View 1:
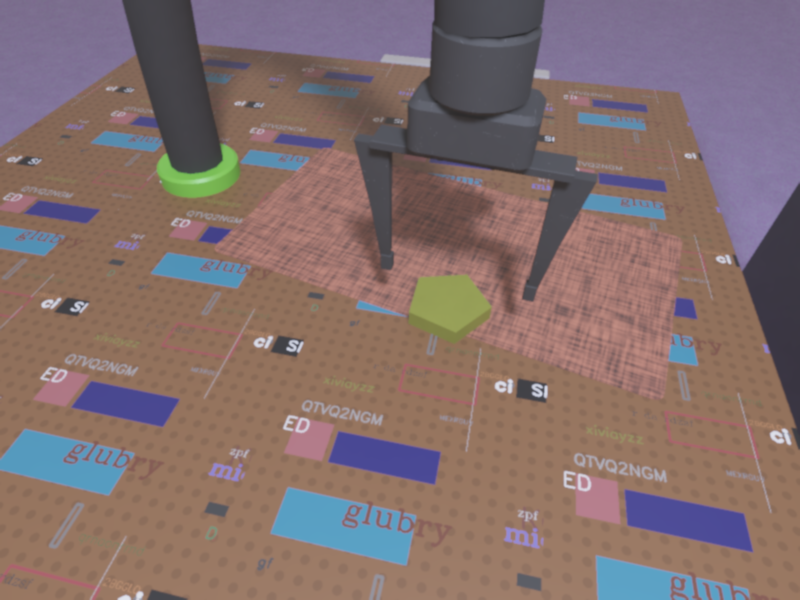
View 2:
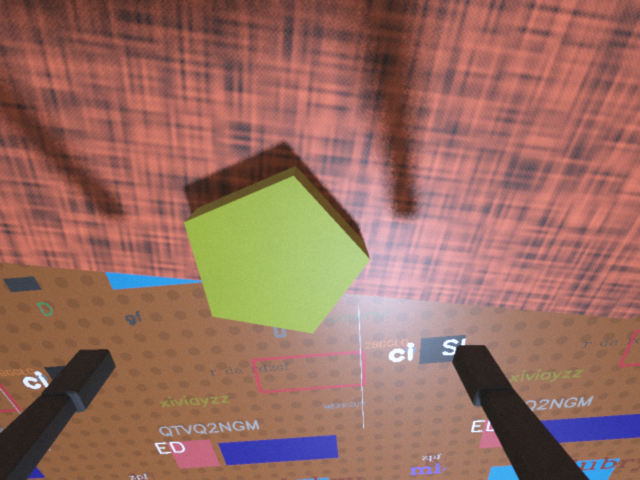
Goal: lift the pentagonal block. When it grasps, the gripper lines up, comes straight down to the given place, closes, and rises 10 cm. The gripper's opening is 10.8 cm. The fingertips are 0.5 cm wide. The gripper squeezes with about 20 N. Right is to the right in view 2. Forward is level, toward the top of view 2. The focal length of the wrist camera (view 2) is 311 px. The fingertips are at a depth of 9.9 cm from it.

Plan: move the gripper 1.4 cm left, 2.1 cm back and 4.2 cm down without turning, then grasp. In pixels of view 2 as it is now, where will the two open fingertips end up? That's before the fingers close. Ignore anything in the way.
(150, 320) and (380, 317)

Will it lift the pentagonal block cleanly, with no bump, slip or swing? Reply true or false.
false
